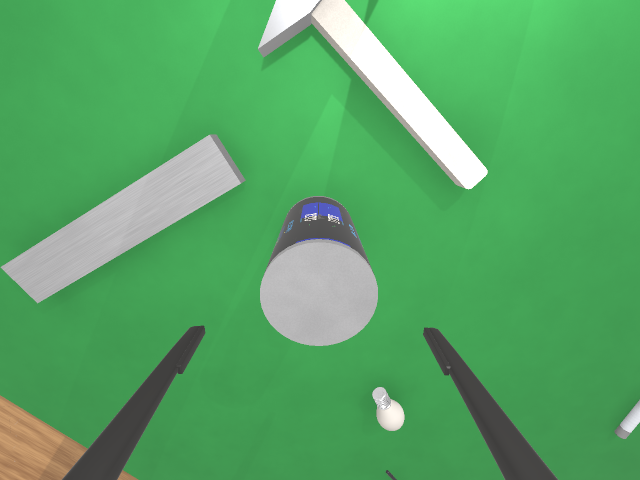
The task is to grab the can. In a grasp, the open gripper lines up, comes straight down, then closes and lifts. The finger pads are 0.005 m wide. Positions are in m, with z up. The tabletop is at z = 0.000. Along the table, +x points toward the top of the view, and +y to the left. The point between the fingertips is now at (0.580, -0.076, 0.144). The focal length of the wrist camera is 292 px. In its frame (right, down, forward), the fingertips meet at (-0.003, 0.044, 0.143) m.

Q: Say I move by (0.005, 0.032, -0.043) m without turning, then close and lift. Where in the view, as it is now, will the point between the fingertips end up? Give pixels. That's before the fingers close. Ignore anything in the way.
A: (263, 279)

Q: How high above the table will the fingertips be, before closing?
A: 0.101 m

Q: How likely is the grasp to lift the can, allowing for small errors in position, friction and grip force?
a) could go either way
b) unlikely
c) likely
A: b

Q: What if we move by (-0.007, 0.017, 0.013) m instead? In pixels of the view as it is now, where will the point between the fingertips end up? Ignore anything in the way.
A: (277, 360)

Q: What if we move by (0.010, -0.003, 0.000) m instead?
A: (320, 311)
